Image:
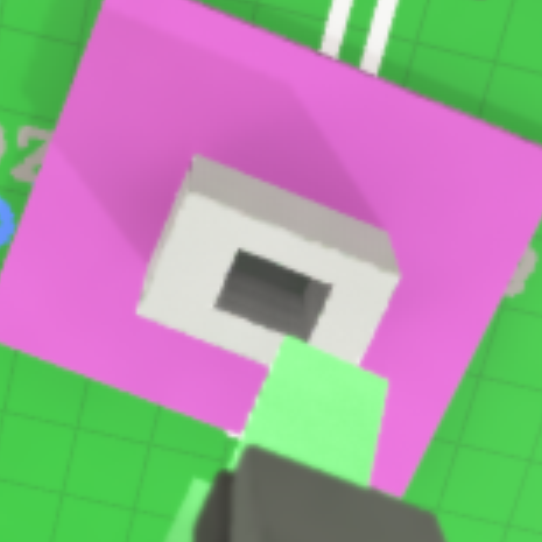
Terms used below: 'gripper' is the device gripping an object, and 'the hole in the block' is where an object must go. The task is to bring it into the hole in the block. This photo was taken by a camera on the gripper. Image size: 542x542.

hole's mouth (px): [273, 296]
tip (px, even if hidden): [324, 384]
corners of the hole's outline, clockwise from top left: [238, 248], [333, 286], [306, 344], [213, 307]
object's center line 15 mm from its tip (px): [313, 420]
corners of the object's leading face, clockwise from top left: [289, 339], [382, 381], [359, 428], [267, 387]
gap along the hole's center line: 55.8 mm
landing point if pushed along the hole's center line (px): [311, 276]
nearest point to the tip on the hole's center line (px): [276, 409]
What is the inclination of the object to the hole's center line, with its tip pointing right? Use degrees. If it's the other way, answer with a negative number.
9
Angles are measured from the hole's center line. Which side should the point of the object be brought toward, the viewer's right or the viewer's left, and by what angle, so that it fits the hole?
The viewer's left, 9°
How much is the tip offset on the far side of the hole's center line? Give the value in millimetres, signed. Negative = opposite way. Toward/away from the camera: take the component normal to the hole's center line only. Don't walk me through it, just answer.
-3.6
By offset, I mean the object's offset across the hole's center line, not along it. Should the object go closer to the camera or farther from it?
Farther
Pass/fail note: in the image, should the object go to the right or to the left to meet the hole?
To the left
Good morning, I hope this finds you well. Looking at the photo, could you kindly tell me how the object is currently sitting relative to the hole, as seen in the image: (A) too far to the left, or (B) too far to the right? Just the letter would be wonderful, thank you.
B
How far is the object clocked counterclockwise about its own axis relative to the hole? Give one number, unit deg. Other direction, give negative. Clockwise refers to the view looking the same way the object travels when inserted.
0
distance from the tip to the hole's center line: 8.5 mm
